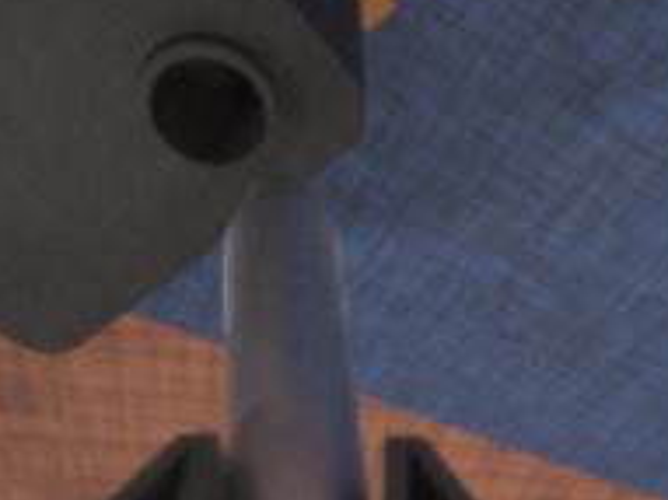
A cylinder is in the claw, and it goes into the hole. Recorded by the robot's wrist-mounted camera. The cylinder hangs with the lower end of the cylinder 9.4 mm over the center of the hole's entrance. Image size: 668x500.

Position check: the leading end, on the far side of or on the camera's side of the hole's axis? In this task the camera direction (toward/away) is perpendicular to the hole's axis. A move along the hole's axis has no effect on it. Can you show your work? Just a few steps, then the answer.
Leading end at (279, 204), hole at (208, 114)
Gap along the axis ≈ 9.4 mm
Pushed straight in, it lands at (281, 156)
Its miss has a component of 29.2 px away from the camera
Scale that way ≈ 7.28 px/mm
Offset = 29.2 / 7.28 = 4.0 mm
Answer: Far side
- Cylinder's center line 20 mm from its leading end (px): (287, 322)
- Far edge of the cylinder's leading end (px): (276, 231)
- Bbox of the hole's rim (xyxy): [148, 57, 266, 165]
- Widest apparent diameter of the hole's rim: 123 px
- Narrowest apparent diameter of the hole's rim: 102 px
